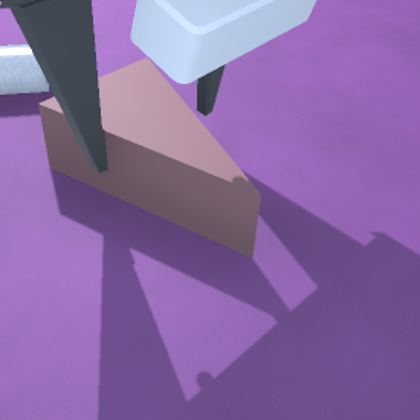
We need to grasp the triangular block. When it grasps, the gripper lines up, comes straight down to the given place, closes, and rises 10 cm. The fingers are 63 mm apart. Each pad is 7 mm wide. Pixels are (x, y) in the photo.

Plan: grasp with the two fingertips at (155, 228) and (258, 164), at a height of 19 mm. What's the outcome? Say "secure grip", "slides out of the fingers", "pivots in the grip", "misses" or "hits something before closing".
secure grip
